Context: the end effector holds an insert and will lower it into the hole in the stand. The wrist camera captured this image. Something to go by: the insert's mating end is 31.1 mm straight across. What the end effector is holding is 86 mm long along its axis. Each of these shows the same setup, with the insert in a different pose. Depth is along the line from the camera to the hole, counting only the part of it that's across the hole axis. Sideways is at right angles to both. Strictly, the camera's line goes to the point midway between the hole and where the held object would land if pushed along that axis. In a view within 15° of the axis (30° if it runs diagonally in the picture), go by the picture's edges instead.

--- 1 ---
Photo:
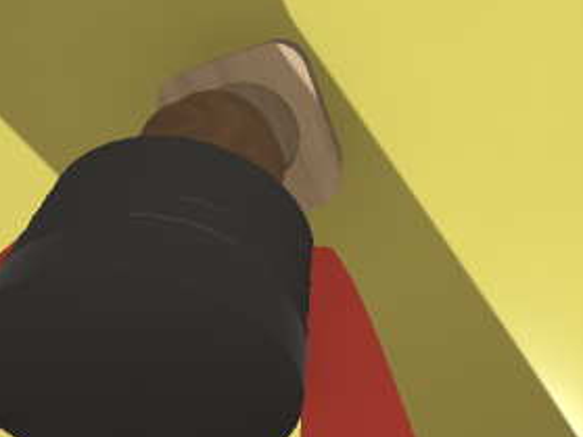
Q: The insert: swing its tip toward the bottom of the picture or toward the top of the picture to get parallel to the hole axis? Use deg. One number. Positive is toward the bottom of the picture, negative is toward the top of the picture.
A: +18.8

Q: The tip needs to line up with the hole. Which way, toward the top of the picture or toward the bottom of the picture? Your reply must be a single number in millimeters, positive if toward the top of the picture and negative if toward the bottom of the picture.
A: -2

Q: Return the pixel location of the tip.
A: (220, 137)

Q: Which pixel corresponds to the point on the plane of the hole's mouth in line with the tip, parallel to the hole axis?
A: (227, 130)

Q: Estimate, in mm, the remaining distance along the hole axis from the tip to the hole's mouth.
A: Unclear when looking along the axis: roughly 0 to 19 mm. A look from the side would settle it.

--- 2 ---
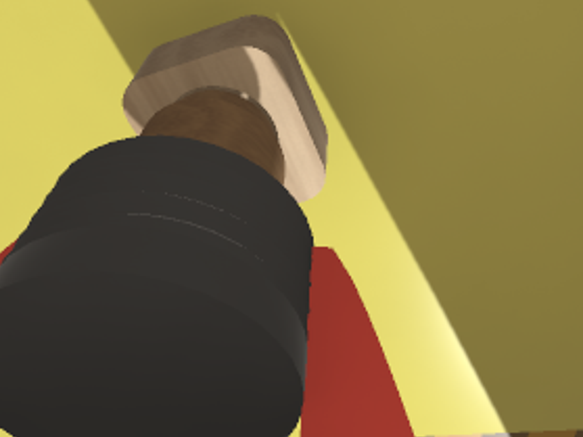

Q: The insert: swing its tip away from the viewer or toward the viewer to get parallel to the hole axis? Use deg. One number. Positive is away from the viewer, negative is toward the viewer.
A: +0.1

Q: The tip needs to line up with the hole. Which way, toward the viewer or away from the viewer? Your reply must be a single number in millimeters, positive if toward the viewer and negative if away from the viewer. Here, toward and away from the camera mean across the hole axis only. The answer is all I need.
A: 0

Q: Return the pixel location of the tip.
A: (221, 137)

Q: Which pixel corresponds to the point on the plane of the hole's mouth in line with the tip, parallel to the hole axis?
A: (221, 137)

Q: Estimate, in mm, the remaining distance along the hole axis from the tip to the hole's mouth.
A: 0 mm

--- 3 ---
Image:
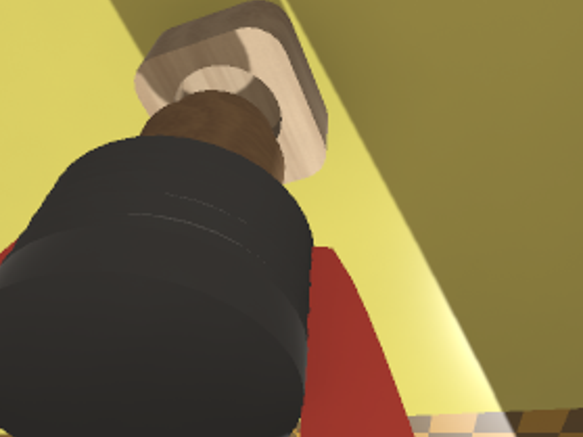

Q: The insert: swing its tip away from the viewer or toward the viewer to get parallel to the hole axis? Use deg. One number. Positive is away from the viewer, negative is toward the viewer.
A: 0.0

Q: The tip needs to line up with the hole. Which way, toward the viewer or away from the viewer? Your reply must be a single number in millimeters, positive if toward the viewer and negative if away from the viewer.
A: 0

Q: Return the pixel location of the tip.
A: (220, 137)

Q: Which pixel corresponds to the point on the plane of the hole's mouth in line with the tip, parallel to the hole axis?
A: (227, 116)

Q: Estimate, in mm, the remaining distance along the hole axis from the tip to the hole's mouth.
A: 13 mm

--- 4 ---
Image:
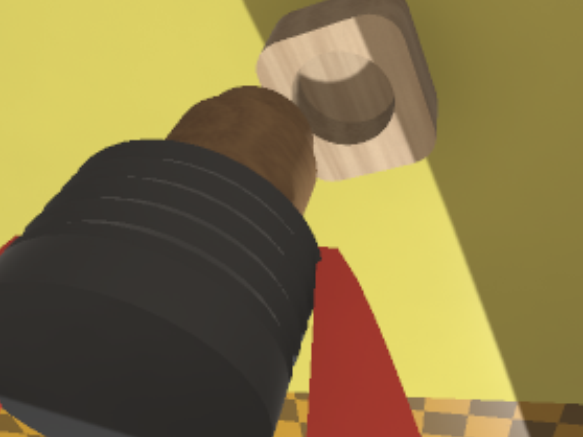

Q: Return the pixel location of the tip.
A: (261, 133)

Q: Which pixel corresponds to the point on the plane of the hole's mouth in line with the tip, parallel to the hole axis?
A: (278, 94)

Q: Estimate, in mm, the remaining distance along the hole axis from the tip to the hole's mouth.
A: 22 mm

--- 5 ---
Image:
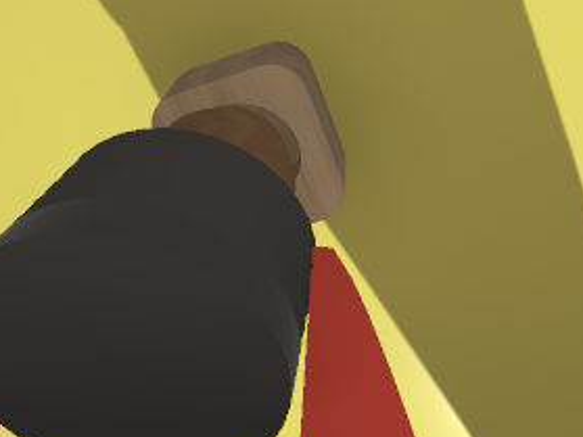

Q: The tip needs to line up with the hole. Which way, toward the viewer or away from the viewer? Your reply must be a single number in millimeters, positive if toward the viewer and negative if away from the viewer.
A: 0

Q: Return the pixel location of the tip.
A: (236, 154)

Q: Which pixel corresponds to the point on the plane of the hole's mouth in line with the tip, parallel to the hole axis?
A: (237, 152)

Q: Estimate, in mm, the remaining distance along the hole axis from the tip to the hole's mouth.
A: 2 mm

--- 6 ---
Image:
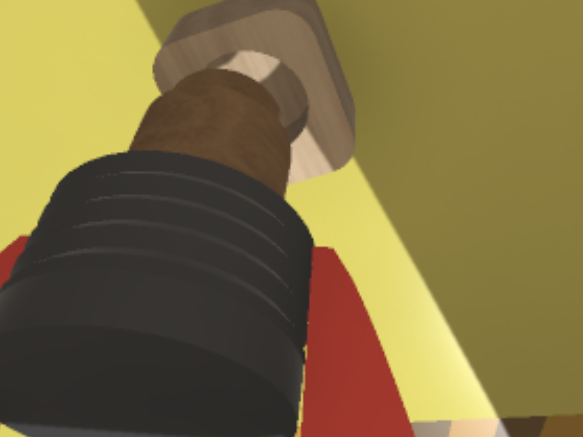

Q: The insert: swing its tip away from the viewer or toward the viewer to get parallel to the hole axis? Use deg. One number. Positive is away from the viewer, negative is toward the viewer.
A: +9.8

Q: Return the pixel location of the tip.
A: (227, 114)

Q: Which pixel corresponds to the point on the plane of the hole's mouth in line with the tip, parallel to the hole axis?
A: (230, 105)

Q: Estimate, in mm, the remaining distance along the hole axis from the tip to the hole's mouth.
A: 5 mm

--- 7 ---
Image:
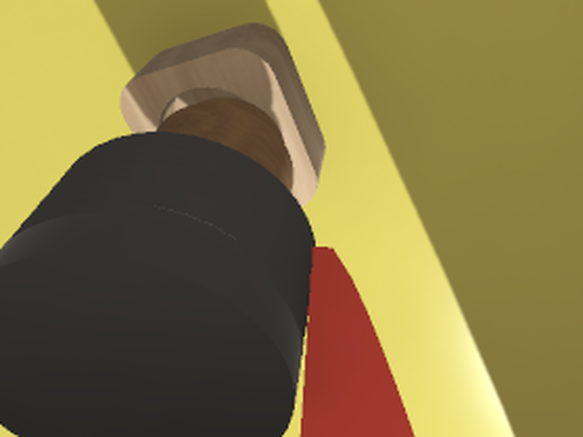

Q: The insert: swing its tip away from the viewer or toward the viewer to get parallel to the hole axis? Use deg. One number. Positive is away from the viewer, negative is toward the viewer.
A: +0.3

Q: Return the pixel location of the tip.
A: (232, 145)

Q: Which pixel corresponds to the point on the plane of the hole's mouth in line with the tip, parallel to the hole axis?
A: (233, 143)

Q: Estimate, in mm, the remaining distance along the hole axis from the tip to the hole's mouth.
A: 1 mm

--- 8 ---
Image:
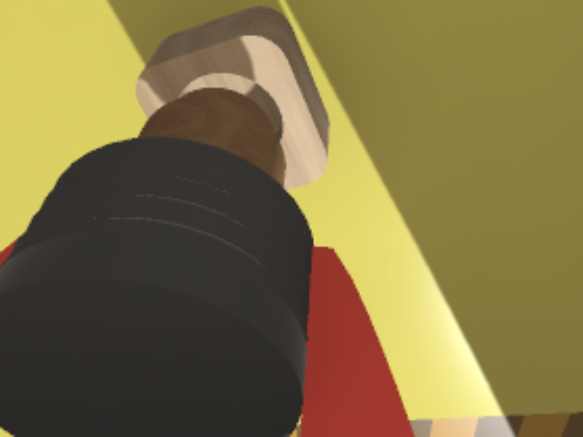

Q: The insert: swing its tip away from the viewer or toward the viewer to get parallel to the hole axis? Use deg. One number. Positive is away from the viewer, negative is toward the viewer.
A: +1.2

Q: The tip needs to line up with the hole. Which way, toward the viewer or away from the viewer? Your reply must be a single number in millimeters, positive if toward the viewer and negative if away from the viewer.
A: -2

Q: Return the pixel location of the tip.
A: (222, 135)

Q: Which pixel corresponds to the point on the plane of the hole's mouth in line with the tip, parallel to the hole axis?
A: (228, 115)

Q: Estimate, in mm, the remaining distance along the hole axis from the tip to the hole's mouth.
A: 11 mm
